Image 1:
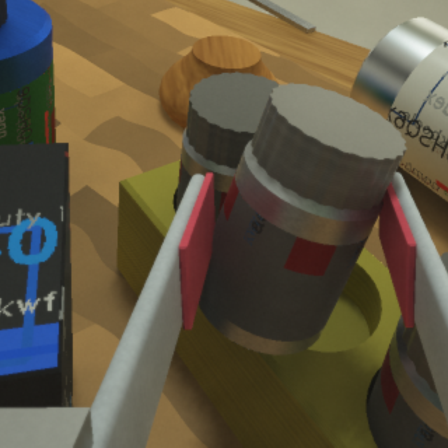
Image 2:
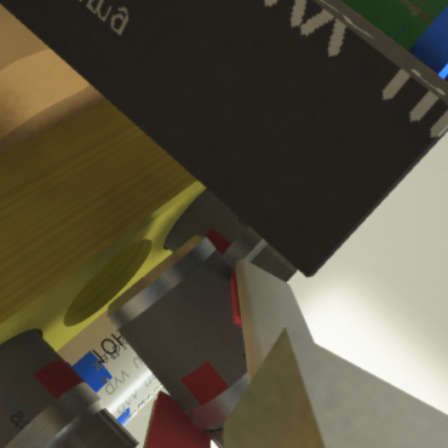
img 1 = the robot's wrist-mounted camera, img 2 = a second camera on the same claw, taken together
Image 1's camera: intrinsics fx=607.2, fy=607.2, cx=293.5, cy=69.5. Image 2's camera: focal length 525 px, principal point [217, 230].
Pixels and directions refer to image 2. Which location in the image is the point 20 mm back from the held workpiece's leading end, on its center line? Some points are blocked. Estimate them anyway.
[201, 330]
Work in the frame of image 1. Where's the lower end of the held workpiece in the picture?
[257, 305]
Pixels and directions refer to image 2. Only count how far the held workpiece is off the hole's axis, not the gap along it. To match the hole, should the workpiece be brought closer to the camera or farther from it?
Farther
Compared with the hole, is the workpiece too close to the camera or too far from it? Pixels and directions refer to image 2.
Too close
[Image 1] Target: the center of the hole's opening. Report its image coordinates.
[318, 294]
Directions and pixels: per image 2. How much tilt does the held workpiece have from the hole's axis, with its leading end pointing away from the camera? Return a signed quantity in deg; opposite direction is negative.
-13
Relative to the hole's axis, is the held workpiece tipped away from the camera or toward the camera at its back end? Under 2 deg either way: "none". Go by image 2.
Away
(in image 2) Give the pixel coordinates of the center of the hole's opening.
[110, 282]
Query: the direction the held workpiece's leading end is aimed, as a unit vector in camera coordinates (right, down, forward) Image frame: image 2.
[-0.63, -0.78, -0.03]
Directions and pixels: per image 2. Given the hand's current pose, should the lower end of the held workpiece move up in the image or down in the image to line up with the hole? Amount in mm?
Down, 10.4 mm
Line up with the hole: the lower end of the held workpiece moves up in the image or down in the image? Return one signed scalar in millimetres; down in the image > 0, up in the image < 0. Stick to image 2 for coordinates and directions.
10.4
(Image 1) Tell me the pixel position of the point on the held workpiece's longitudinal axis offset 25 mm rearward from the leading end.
[294, 219]
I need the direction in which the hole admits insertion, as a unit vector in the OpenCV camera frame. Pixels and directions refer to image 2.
[-0.73, -0.66, 0.17]
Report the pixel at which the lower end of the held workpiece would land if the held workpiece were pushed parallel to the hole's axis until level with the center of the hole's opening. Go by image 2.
[123, 242]
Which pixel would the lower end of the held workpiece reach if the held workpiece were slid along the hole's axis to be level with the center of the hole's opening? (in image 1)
[251, 333]
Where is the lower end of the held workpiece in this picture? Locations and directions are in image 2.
[152, 269]
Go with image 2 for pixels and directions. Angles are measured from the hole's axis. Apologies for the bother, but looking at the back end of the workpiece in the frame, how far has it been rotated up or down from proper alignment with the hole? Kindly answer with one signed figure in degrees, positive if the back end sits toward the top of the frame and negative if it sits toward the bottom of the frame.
-7°
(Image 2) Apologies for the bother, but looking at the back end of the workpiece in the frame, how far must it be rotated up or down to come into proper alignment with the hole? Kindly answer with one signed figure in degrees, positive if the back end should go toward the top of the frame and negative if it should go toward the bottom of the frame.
+7°
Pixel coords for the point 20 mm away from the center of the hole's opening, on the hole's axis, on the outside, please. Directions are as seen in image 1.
[333, 239]
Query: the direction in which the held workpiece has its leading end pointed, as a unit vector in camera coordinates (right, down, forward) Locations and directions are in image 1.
[-0.35, 0.88, 0.31]
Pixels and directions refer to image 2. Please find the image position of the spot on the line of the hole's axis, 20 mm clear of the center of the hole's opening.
[158, 330]
